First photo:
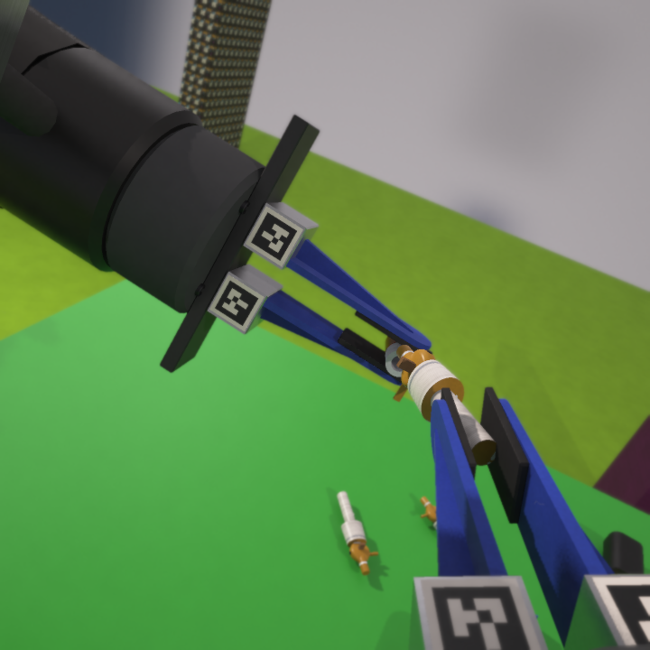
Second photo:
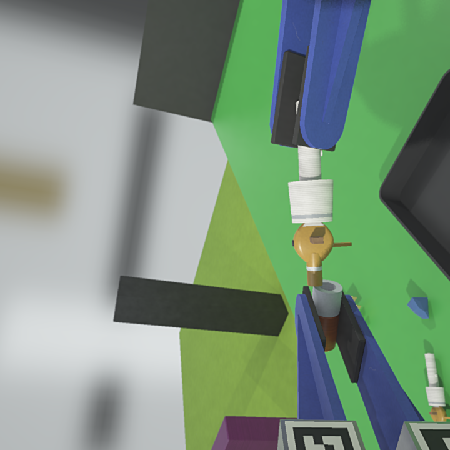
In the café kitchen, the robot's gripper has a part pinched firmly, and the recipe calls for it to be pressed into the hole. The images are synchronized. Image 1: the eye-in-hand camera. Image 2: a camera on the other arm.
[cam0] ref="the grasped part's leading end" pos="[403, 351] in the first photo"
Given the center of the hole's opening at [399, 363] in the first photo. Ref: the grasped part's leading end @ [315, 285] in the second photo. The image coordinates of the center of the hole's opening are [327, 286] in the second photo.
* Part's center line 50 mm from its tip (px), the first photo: [464, 427]
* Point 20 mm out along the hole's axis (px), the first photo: [401, 385]
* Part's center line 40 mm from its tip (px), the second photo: [310, 167]
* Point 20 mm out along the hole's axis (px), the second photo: [333, 232]
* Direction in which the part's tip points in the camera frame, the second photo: [0.05, 1.00, 0.05]
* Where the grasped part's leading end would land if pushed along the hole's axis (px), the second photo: [314, 288]
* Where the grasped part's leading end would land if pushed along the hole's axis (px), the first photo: [403, 350]
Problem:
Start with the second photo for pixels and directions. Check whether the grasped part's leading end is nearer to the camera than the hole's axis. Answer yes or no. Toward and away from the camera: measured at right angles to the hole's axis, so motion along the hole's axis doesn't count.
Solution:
Yes
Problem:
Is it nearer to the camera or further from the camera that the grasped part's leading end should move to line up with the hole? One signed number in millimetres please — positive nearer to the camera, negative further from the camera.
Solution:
-3
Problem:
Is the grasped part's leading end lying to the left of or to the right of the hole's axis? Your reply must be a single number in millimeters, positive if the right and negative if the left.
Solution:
-4
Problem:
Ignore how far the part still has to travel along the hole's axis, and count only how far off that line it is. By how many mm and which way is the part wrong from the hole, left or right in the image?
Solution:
4 mm left
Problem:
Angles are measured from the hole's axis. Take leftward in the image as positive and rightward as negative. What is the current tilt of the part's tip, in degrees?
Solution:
-8°
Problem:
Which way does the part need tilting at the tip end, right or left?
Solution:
Left
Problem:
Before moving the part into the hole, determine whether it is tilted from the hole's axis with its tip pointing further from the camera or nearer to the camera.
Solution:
Nearer
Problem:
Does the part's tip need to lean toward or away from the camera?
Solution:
It needs to lean away from the camera.
